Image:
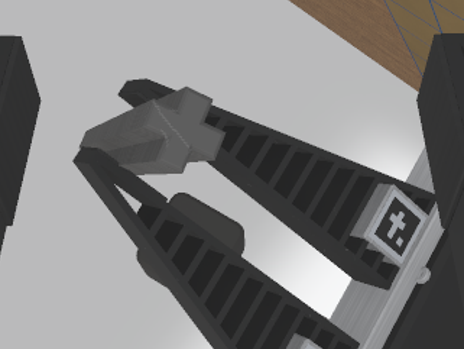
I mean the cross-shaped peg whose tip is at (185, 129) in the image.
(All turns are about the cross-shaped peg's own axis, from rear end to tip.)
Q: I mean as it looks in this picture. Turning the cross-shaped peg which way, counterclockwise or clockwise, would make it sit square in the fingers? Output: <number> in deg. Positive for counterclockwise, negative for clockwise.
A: -11

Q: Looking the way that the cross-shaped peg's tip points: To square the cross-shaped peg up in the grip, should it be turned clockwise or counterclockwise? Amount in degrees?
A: 11° counterclockwise

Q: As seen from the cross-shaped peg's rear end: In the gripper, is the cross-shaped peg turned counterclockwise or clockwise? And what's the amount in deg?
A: 11° clockwise

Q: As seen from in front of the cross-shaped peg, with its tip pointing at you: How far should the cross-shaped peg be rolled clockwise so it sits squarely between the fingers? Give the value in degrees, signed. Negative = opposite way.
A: +11
